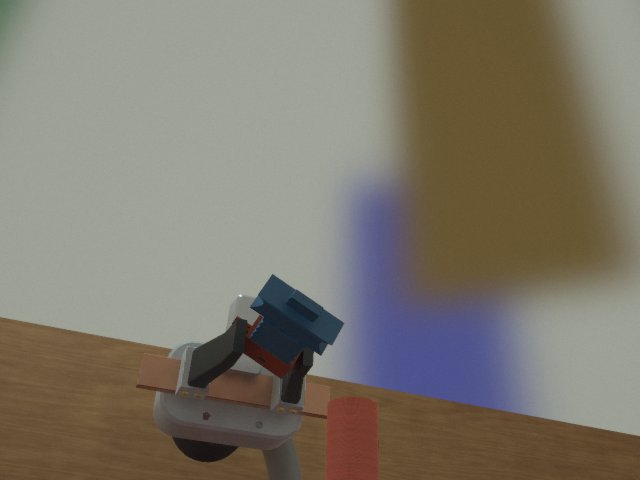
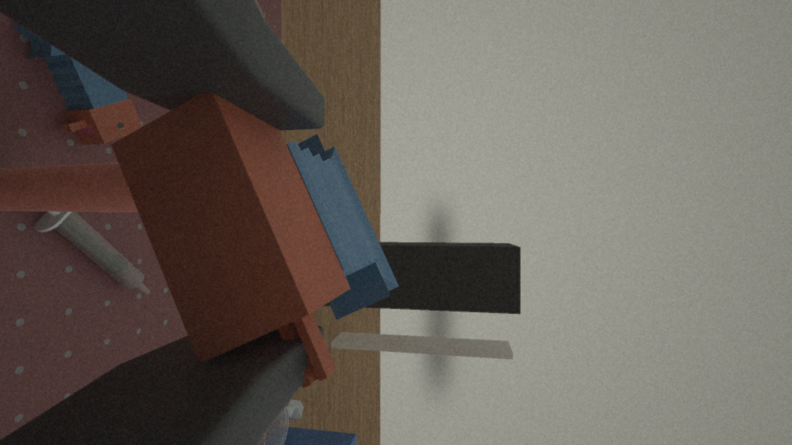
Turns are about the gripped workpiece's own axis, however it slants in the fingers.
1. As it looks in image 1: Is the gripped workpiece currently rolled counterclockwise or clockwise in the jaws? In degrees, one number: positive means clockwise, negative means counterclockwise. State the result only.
25.1

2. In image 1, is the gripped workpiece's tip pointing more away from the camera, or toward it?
toward
